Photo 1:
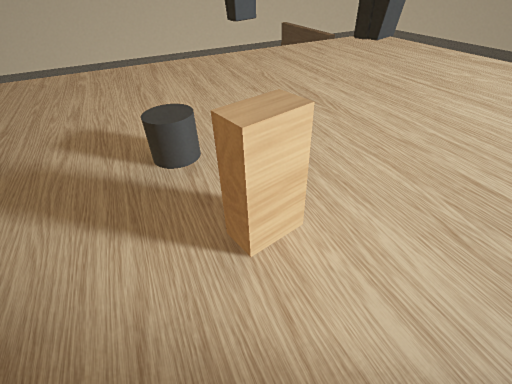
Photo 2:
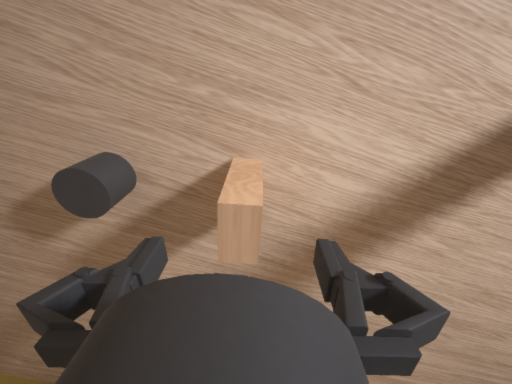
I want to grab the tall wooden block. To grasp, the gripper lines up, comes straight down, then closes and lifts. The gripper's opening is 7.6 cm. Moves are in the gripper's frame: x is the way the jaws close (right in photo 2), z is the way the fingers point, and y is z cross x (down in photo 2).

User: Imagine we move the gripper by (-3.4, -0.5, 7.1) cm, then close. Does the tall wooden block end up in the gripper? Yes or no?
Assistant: No

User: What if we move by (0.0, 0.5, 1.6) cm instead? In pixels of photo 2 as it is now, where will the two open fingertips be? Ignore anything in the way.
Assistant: (178, 237) and (307, 238)

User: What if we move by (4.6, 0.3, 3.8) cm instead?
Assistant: (256, 215) and (370, 216)

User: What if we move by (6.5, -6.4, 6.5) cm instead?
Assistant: (287, 104) and (407, 104)

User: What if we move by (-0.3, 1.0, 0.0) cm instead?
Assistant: (164, 263) and (306, 266)

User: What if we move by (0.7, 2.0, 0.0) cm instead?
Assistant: (185, 278) and (323, 280)

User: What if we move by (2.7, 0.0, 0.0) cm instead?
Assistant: (219, 249) and (368, 251)

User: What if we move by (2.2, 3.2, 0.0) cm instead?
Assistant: (213, 293) and (346, 295)
